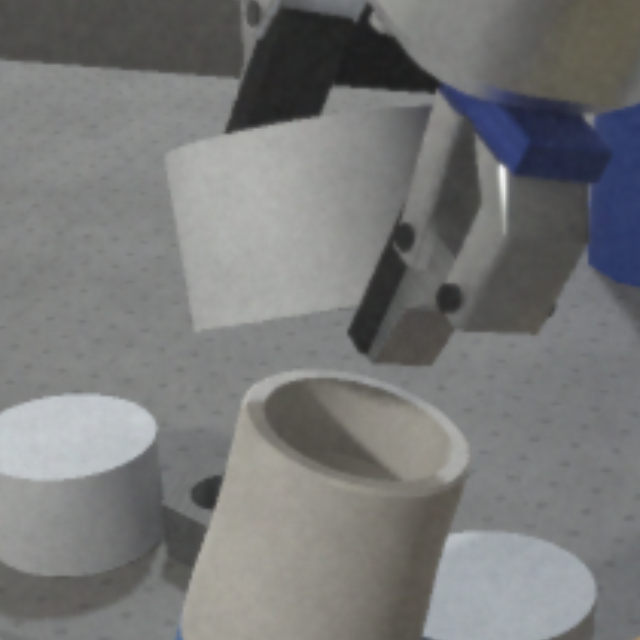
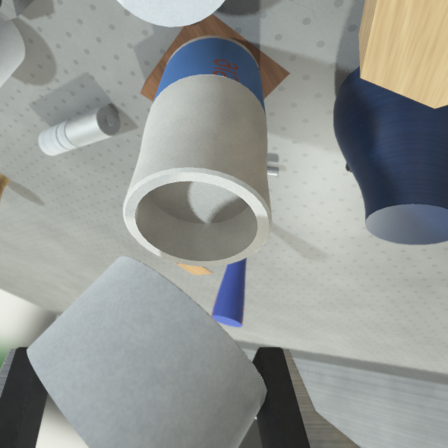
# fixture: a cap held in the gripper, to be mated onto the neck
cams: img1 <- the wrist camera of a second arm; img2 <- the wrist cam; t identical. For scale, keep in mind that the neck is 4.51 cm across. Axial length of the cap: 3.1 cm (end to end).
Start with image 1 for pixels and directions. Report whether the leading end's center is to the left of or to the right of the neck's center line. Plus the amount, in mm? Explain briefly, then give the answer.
Leading end at (334, 309), neck at (358, 427)
Gap along the axis ≈ 24.8 mm
Pushed straight on, it lands at (303, 429)
Its miss has a component of 53.1 px to the left
Scale that way ≈ 5.33 px/mm
Offset = 53.1 / 5.33 = 10.0 mm
Answer: left, 10.0 mm

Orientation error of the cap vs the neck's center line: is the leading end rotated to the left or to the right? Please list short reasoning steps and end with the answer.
Leading end at (334, 309)
30 mm back along its center line: (308, 137)
If it were straight, that would be at (377, 150)
The difference has a component of 72.7 px to the left
At about 5.85 px/mm, that's 72.7 / 5.85 = 12.4 mm
Its tail end leans asin(12.4 / 30) = 24° that way, so its leading end points to the right
Answer: right

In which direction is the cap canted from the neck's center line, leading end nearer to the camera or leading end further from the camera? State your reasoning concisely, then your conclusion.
If it were straight, the cap would be seen about 66° from end-on
It's seen about 90° from end-on
Its tail end leans 90 - 66 = 24° further from the camera, so its leading end points nearer to the camera
Answer: nearer

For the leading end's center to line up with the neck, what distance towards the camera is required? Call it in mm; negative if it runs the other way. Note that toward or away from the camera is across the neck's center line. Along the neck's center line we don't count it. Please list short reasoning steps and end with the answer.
Image 1: leading end at (334, 309), neck at (358, 427)
Image 2: leading end at (183, 324), neck at (194, 225)
Let g be the gap along the axis, d the offset away from image 1's camera, and s the offset to the right in image 1
s ≈ -10.0 mm
In image 1 it looks 18.8 mm out along the axis: 0.88 g + 0.47 d + 0.01 s = 18.8
In image 2 it looks 0.0 mm across the axis (right is positive): -0.83 d + 0.55 s = 0.0
Solving: g = 25.0 mm, d = -6.6 mm
Answer: -6.6
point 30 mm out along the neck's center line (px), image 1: (399, 284)
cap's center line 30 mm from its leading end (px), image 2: (101, 428)
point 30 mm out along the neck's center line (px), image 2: (183, 324)
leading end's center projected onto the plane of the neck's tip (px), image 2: (191, 249)

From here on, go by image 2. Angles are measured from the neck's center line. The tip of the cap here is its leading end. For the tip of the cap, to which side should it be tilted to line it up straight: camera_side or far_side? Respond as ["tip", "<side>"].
["tip", "far_side"]

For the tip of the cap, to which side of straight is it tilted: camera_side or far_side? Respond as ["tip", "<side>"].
["tip", "camera_side"]
